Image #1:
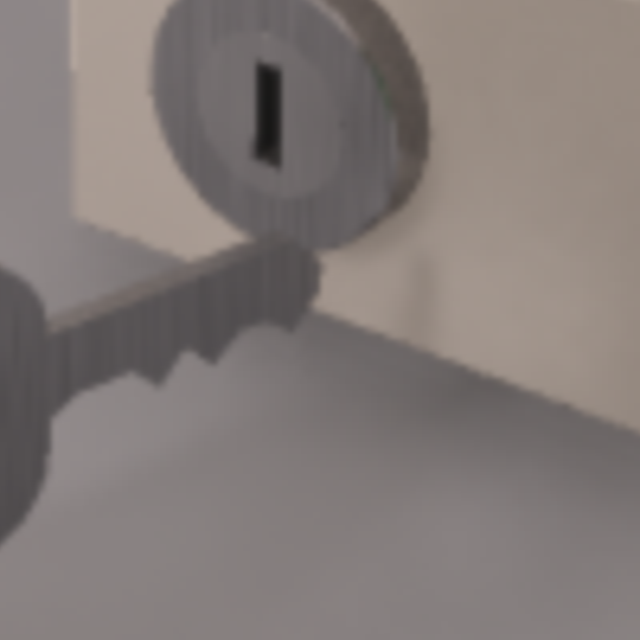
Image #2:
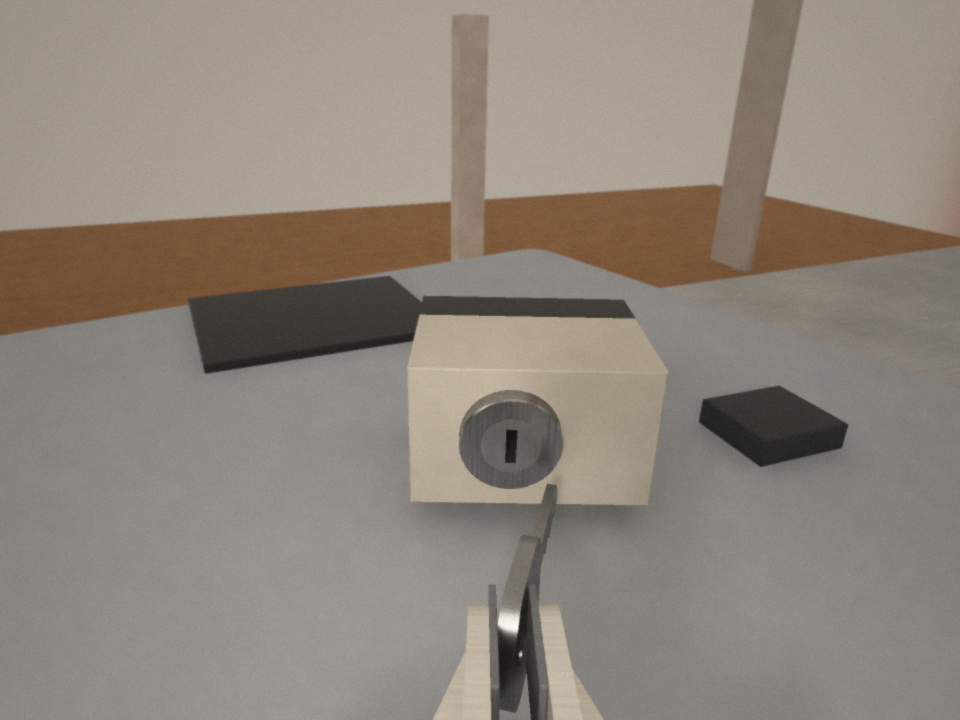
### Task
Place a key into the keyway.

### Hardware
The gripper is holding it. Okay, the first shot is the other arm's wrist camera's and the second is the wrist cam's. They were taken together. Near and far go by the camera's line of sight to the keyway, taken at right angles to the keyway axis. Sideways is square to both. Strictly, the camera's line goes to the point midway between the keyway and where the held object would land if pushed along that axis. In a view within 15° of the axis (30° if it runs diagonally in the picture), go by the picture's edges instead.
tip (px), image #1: (312, 270)
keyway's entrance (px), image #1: (268, 114)
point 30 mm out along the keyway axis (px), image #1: (43, 256)
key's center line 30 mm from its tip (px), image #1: (16, 389)
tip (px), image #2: (552, 492)
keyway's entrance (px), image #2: (511, 446)
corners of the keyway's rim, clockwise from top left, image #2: (506, 429), (517, 429), (516, 462), (504, 462)
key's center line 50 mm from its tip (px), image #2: (509, 659)
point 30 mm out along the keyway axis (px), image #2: (518, 525)
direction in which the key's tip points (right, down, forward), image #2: [0.25, -0.38, 0.89]
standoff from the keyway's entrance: 7 mm
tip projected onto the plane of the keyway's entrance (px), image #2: (549, 475)
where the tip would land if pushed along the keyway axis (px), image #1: (363, 235)
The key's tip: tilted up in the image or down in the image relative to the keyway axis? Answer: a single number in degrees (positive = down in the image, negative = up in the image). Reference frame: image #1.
10
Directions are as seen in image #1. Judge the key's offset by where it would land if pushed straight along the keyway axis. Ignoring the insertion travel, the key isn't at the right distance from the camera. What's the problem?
It's too close to the camera.
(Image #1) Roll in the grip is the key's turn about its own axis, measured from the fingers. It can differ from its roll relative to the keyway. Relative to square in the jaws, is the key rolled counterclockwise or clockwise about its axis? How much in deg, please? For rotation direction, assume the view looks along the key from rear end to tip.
0°
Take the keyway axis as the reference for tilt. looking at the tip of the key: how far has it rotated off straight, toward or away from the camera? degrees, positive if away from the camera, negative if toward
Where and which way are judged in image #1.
-10°
